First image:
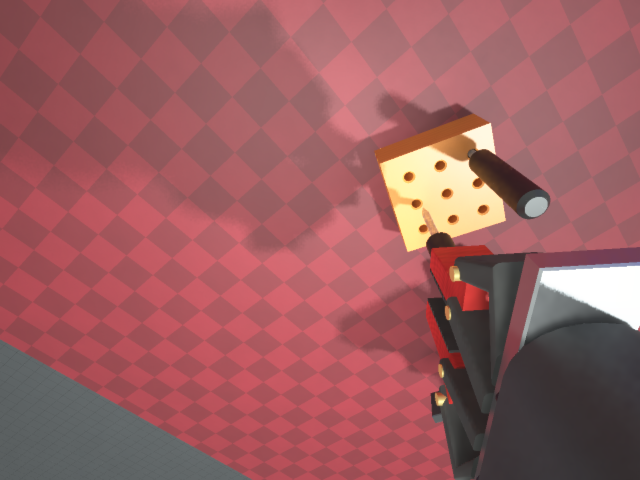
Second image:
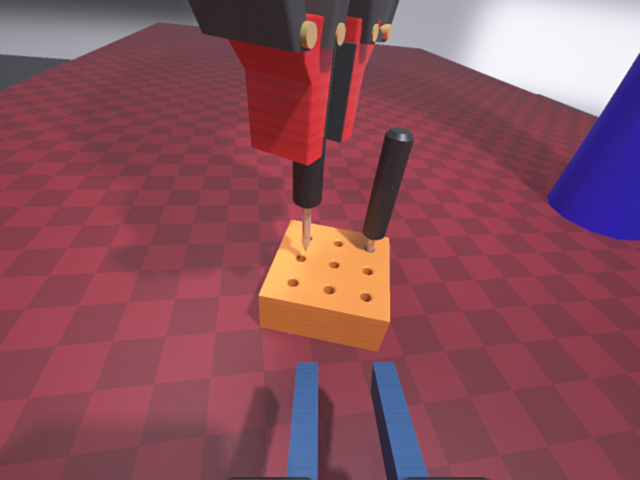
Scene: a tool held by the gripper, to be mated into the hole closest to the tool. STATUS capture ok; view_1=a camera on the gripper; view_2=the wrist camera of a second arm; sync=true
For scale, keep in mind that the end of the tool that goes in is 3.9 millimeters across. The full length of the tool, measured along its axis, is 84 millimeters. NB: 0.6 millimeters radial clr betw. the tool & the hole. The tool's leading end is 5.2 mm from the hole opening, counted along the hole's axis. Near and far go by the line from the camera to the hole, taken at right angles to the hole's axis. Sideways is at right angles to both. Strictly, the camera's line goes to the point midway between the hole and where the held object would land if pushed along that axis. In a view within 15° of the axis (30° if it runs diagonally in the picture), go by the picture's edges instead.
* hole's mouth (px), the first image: (416, 204)
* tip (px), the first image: (423, 208)
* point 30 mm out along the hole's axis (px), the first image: (430, 230)
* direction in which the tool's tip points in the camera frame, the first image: [-0.01, -0.59, 0.81]
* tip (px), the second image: (305, 251)
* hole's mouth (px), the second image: (301, 257)
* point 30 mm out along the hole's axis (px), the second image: (305, 207)
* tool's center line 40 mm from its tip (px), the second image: (307, 181)
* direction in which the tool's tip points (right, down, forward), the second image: [-0.06, 0.71, 0.70]
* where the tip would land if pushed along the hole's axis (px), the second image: (304, 259)
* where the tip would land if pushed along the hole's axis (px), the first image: (420, 204)
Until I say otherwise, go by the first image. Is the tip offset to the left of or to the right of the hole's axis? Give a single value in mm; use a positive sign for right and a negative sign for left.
1.9
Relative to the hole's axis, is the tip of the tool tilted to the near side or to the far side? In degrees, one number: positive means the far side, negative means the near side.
-5
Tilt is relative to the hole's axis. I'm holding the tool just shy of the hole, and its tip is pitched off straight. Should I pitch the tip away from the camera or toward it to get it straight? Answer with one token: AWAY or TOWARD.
AWAY
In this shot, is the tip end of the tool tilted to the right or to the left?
It's tilted to the right.
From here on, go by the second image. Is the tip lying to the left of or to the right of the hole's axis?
right
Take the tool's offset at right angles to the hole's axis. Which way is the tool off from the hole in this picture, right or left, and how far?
Right, 2.0 mm
